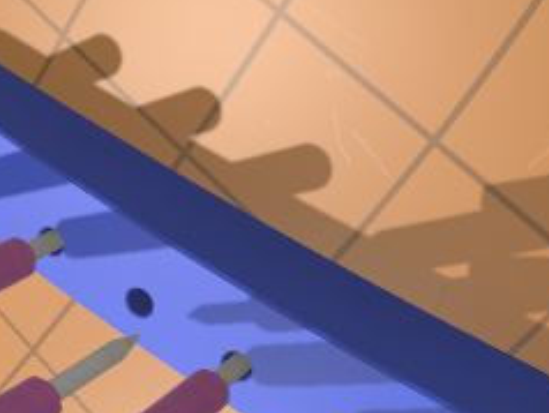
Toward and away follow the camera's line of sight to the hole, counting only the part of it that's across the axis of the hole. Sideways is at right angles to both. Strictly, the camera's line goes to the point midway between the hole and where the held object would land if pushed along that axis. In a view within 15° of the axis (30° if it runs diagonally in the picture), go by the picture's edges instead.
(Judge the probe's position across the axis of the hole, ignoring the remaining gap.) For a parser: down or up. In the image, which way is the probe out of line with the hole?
down

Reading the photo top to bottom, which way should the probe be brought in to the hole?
Toward the top

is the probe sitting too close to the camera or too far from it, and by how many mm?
too close to the camera, 3.4 mm

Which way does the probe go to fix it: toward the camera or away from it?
Away from the camera, 3.4 mm.

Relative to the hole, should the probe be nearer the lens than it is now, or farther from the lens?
Farther
